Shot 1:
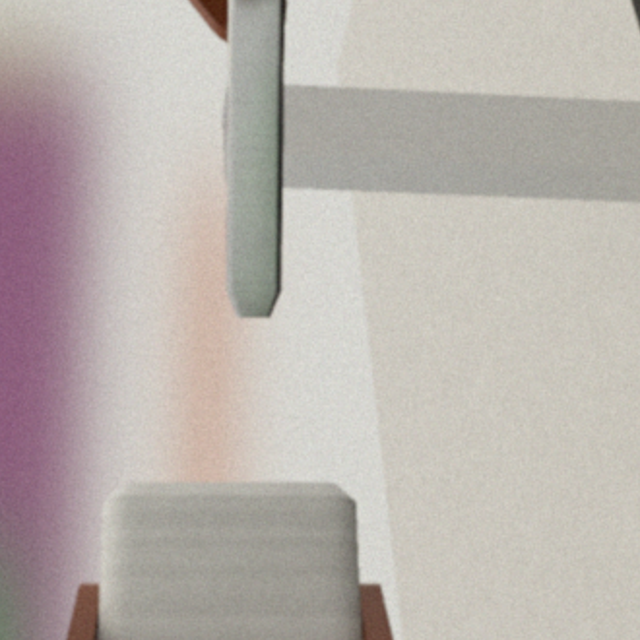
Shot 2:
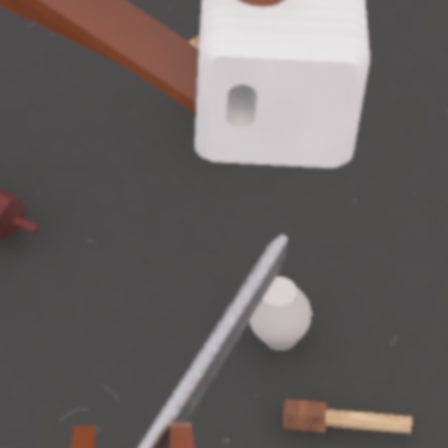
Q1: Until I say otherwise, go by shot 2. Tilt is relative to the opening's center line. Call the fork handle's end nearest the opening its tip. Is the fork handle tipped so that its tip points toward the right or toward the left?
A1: Its tip points toward the right.

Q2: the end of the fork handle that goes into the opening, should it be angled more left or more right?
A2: left

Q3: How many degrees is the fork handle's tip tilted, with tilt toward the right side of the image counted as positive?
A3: 26°

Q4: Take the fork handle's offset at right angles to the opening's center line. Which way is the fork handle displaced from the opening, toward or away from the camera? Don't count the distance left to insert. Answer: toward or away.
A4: away

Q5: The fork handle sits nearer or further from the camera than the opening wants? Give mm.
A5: Further, 5.4 mm.

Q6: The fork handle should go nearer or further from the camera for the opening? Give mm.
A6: Nearer, 5.4 mm.

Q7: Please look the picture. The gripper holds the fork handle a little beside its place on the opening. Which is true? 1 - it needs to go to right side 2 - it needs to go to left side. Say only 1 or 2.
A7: 2

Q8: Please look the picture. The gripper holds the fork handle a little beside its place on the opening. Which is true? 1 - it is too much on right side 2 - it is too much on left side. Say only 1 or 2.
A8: 1
